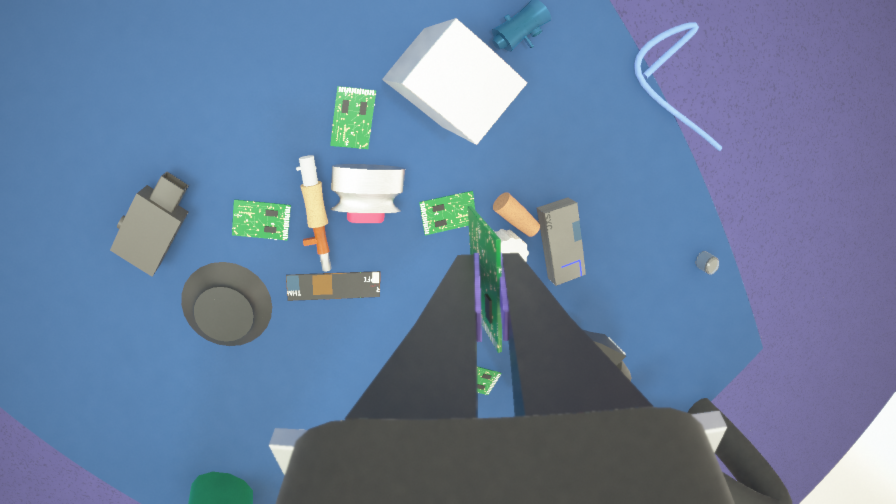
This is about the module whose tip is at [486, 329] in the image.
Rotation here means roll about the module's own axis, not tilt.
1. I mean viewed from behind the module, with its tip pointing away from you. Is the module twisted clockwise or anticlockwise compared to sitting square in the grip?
anticlockwise
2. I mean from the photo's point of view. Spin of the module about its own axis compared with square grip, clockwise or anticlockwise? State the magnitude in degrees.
anticlockwise, 18°
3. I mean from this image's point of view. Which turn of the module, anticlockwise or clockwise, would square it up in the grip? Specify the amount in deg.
clockwise, 18°
